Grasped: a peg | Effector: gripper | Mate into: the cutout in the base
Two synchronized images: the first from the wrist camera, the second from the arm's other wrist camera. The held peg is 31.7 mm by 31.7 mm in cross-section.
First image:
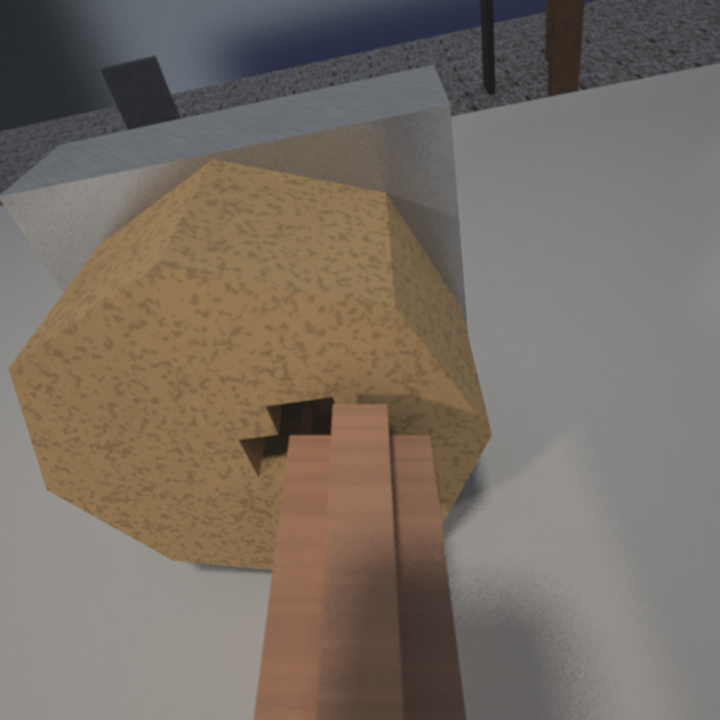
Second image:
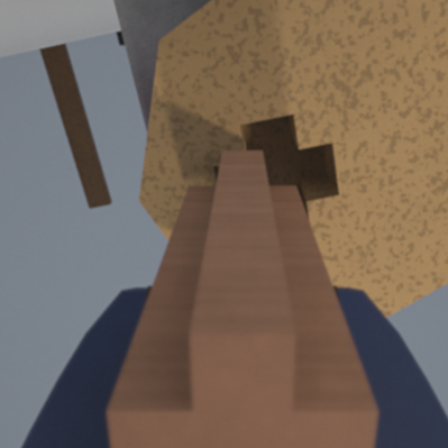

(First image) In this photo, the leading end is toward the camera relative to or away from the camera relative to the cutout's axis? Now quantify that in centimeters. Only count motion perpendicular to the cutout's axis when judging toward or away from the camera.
Toward, 0.7 cm

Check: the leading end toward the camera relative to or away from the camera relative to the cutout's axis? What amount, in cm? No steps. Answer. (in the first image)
Toward, 0.7 cm

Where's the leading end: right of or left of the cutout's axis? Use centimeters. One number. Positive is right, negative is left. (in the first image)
1.0

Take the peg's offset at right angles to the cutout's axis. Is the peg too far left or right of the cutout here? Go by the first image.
right

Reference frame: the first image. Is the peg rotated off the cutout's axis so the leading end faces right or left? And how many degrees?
0°

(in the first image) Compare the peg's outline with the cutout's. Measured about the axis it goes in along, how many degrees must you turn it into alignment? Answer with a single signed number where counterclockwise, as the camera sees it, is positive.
+11 degrees

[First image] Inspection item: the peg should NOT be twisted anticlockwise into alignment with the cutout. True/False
False
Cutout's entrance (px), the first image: (318, 451)
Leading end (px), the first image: (359, 451)
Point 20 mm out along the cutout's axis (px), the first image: (312, 522)
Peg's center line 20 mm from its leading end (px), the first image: (359, 528)
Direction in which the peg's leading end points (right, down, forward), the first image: [0.00, -0.66, 0.75]
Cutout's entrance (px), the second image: (276, 181)
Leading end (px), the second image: (242, 205)
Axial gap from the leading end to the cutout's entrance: 0.5 cm
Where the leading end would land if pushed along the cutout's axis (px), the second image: (242, 201)
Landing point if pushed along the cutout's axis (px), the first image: (359, 434)

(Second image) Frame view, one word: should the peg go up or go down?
up

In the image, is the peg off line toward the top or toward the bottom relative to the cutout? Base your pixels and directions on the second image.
Toward the bottom

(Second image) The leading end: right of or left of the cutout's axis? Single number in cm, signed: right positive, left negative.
-1.0

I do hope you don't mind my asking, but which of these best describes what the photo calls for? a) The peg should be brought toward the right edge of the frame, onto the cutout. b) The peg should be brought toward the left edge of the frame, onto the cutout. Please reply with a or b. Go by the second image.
a
